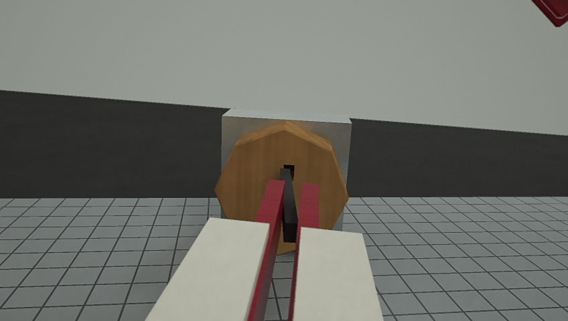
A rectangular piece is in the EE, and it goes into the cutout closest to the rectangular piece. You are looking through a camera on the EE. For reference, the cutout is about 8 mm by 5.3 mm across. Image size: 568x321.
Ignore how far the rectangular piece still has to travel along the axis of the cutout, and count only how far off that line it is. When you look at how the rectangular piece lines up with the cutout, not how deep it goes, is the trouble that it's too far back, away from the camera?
Yes

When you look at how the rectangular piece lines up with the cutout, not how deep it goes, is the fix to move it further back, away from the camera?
No

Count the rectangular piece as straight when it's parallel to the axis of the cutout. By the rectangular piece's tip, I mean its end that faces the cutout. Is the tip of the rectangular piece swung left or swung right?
It's swung left.

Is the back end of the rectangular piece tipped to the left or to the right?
right

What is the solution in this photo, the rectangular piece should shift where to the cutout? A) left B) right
B

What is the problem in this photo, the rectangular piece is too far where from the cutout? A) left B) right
A
